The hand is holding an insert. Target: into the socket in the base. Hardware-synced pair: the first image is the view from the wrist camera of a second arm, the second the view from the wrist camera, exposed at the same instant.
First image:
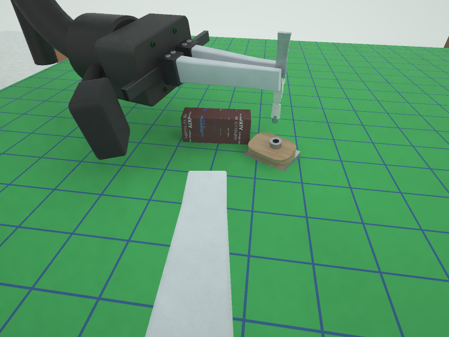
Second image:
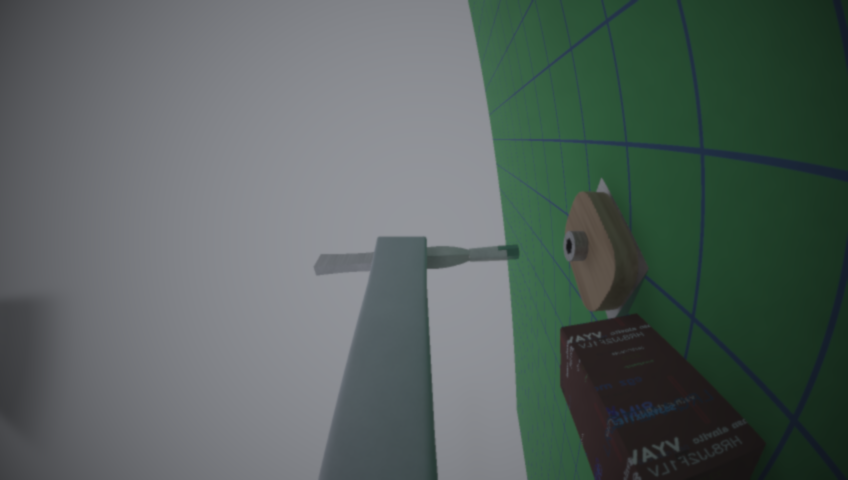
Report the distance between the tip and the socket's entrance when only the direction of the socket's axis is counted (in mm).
21 mm

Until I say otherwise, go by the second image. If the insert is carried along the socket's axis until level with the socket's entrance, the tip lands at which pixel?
(570,251)

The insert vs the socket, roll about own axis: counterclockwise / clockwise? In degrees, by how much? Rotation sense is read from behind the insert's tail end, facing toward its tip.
Hard to tell from this view: probably between 2 degrees counterclockwise and 34 degrees counterclockwise. I'd look again from closer, or from another side.

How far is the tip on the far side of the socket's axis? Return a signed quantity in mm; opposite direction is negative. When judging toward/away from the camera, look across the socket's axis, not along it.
-1

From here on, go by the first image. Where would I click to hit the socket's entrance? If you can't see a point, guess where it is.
(275,141)

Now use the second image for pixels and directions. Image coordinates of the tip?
(518,251)

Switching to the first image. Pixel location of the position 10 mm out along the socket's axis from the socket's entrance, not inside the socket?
(276,132)

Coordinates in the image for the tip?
(274,122)

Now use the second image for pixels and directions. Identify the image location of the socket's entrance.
(568,246)

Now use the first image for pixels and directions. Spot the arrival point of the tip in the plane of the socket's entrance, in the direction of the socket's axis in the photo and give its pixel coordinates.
(274,140)

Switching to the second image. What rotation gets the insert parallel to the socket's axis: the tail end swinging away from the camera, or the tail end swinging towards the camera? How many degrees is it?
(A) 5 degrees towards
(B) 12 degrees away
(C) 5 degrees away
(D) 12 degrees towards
A

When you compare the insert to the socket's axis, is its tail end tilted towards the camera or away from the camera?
Away

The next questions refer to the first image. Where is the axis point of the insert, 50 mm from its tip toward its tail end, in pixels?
(280,68)

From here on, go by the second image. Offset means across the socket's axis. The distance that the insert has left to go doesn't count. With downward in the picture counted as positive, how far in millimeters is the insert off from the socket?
+2 mm

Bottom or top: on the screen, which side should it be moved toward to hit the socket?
top

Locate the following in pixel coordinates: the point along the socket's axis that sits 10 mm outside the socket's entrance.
(544,246)

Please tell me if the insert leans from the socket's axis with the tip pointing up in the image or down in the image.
Up

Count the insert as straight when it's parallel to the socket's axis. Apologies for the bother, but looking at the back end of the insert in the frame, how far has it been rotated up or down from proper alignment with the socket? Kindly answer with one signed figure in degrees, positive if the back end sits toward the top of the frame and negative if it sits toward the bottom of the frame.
-4°
